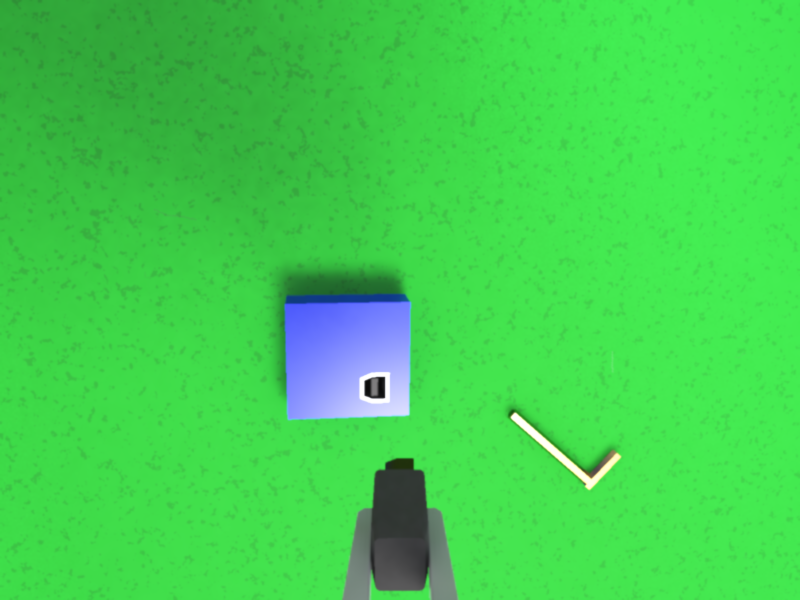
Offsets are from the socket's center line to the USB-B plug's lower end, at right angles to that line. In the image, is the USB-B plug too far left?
No
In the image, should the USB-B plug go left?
Yes
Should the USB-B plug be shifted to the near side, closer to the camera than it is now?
No
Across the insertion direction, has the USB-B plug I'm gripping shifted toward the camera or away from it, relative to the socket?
It has shifted toward the camera.
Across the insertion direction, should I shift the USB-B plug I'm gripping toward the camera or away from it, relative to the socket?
I should shift it away from the camera.
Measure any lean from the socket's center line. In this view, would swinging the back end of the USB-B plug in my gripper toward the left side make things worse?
Yes
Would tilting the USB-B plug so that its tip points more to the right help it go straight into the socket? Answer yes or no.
no
